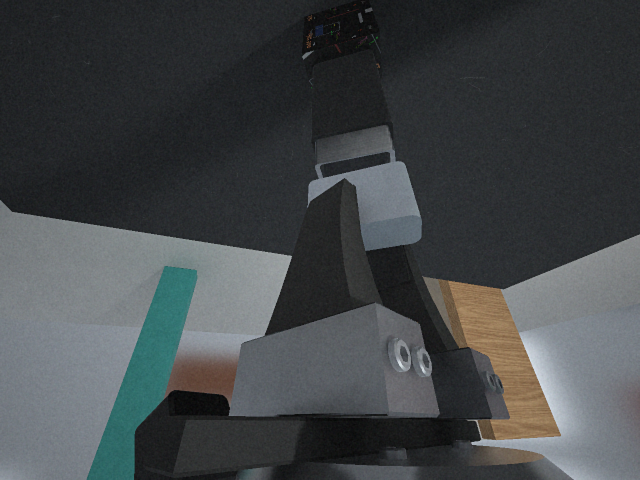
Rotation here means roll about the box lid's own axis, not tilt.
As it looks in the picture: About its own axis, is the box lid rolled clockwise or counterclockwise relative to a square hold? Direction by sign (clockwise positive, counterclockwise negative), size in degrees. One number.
26.8
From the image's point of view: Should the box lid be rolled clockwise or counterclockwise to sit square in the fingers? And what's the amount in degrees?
26.8° counterclockwise
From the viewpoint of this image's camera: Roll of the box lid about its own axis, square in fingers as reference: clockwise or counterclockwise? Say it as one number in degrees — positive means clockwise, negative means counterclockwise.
26.8
